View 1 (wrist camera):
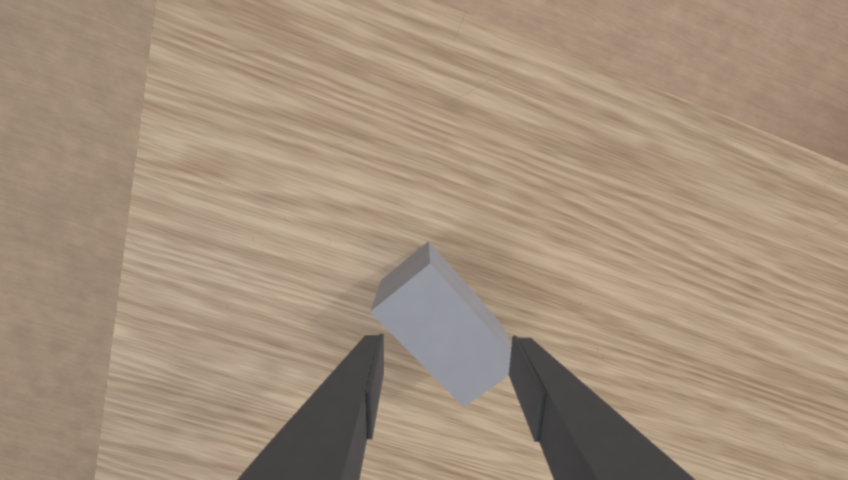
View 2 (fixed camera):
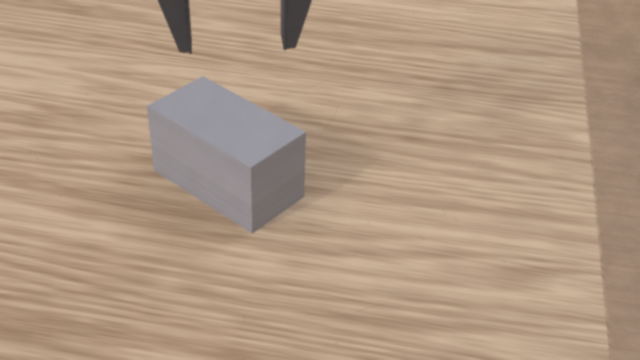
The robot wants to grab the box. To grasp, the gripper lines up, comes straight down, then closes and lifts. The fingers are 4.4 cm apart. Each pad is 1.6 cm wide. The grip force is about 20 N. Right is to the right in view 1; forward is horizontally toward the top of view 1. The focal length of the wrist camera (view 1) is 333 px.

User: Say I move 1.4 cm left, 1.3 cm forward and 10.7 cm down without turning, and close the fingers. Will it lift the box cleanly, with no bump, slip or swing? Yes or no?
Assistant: No

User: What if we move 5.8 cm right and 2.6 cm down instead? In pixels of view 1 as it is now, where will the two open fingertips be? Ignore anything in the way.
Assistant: (526, 316) and (629, 318)

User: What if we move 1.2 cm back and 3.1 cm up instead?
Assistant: (372, 461) and (536, 464)
